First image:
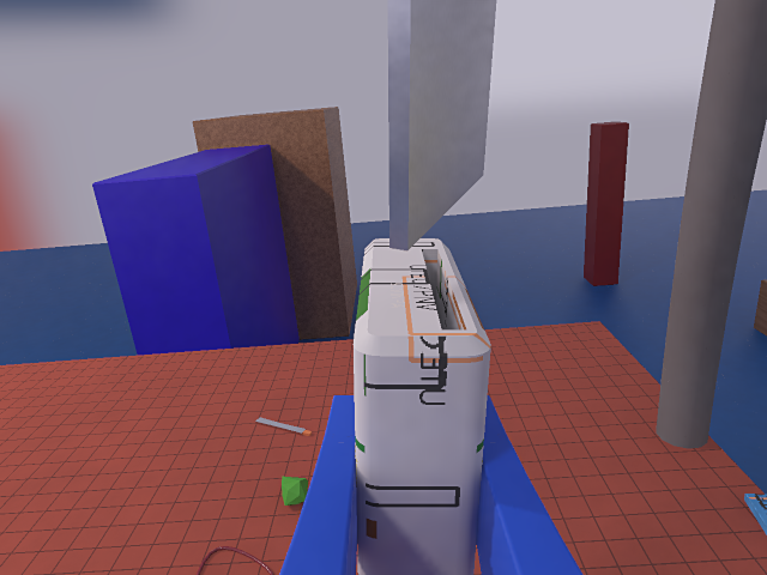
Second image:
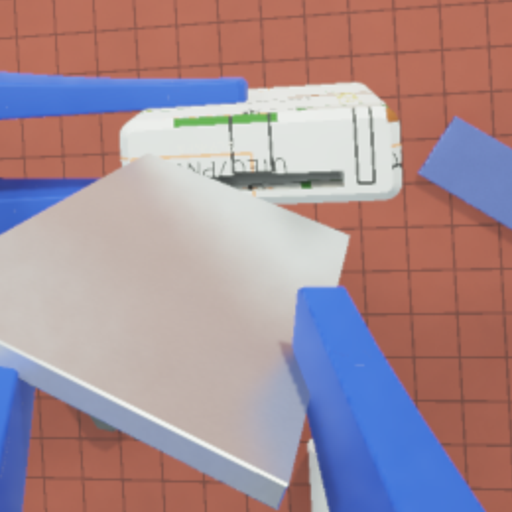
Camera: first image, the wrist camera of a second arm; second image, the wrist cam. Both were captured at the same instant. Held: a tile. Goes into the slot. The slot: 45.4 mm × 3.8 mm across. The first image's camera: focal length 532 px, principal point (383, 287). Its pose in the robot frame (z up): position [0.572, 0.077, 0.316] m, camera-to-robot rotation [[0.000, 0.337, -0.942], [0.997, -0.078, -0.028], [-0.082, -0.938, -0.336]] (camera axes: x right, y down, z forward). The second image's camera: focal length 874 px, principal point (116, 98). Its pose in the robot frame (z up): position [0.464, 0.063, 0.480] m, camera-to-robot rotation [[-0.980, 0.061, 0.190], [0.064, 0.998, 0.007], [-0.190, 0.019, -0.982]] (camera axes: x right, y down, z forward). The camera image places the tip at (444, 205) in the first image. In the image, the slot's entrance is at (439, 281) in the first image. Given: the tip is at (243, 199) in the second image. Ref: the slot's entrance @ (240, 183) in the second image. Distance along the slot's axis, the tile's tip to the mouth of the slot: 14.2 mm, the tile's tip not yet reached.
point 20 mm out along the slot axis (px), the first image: (443, 175)
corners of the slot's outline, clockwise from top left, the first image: (421, 249), (437, 249), (466, 330), (441, 330)
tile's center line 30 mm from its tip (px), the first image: (452, 24)
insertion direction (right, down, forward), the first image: [0.00, 0.94, 0.34]
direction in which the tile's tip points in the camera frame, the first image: [0.01, 0.89, 0.46]
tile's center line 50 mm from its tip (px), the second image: (186, 266)
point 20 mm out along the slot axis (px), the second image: (235, 202)
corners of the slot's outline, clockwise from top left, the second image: (139, 179), (344, 170), (344, 187), (140, 195)
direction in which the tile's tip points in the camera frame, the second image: [0.31, -0.10, 0.95]
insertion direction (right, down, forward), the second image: [0.18, -0.10, 0.98]
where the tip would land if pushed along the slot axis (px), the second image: (245, 185)
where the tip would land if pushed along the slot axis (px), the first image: (442, 279)
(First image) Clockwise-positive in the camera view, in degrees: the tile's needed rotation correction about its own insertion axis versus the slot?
-24°
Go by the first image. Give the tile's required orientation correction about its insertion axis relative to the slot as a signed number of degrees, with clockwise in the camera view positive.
-24°
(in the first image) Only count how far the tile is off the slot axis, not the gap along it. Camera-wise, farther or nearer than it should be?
Farther
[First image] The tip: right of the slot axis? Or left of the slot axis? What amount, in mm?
right, 0.5 mm
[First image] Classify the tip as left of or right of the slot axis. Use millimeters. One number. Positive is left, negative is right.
-0.5
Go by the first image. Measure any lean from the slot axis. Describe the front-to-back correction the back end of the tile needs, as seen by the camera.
Leaning away from the camera
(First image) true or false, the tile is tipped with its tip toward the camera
false
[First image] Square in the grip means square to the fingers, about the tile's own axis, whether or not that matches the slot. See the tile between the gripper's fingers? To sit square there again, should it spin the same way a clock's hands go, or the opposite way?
It should spin the opposite way to a clock's hands, by 19°.
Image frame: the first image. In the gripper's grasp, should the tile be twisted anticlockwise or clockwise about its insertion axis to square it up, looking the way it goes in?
Anticlockwise
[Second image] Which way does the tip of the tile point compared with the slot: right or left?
Right
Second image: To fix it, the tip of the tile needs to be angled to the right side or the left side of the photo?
It needs to be angled to the left side.
